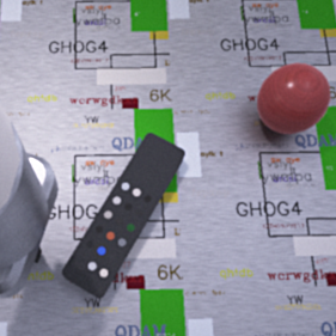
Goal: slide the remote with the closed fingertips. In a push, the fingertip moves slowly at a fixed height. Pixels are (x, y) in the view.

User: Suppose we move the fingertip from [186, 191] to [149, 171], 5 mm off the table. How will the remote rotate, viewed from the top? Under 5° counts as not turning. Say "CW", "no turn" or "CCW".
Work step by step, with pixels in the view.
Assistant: In the view, it goes mostly left.
The center of mass is at [125, 213].
The push's line passes above the center of mass.
Pushing left, above the center of mass, turns it counterclockwise.
Answer: CCW
